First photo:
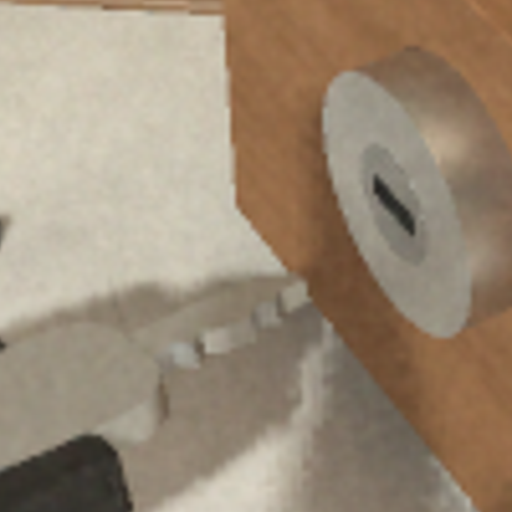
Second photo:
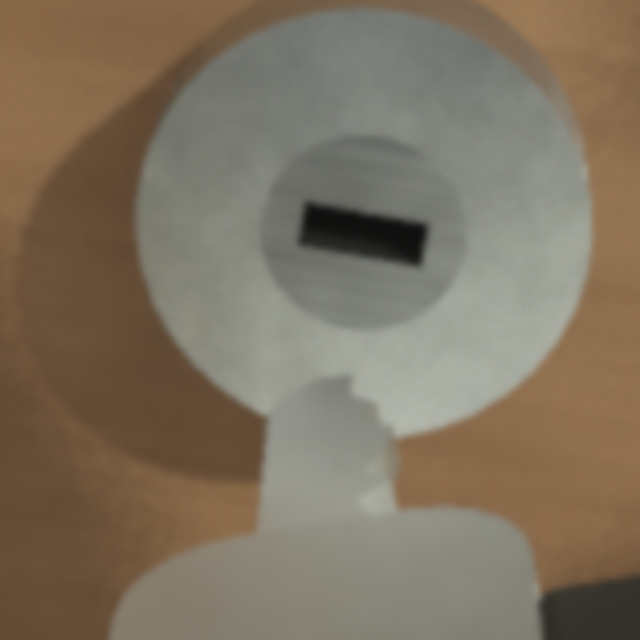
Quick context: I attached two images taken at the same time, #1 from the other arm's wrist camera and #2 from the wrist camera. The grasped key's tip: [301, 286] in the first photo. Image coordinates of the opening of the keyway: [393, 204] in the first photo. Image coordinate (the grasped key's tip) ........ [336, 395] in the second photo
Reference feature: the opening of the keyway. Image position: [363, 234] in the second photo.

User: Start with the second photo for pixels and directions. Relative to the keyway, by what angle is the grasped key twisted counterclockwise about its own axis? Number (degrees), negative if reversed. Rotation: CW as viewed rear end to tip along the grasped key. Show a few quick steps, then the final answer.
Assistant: Across its tip, its midline runs from [318, 398] to [355, 392]
Matched to the keyway, that would run from [318, 392] to [355, 398]
So it's rolled about 20° counterclockwise
Answer: +20
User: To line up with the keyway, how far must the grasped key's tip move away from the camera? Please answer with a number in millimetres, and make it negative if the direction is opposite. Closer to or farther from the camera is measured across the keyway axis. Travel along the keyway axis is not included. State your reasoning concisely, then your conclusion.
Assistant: The second photo: tip at [336, 395], keyway at [363, 234]
The first photo: tip at [301, 286], keyway at [393, 204]
Let g be the gap along the axis, d the offset away from the second photo's camera, and s the offset to the right in the second photo
s ≈ -0.6 mm
In the second photo it looks 10.3 mm out along the axis: 0.38 g + 0.92 d + 0.01 s = 10.3
In the first photo it looks 12.6 mm out along the axis: 0.93 g + 0.26 d - 0.27 s = 12.6
Solving: g = 11.6 mm, d = 6.4 mm
Answer: -6.4
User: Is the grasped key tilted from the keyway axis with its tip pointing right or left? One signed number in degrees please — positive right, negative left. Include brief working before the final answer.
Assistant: Tip at [336, 395]
20 mm back along its center line: [330, 555]
If it were straight, that would be at [319, 554]
The difference has a component of 10.9 px right
At about 17.72 px/mm, that's 10.9 / 17.72 = 0.6 mm
Its rear end leans asin(0.6 / 20) = 2° that way, so its tip points left
Answer: -2
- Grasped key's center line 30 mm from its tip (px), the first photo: [49, 404]
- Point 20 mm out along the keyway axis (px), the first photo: [230, 274]
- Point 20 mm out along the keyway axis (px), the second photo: [350, 363]
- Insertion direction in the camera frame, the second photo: [0.03, -0.50, 0.87]
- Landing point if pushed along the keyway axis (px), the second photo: [345, 320]
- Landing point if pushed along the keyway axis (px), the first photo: [393, 246]
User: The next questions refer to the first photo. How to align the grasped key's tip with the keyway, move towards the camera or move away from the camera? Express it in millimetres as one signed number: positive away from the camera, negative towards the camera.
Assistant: -4.9
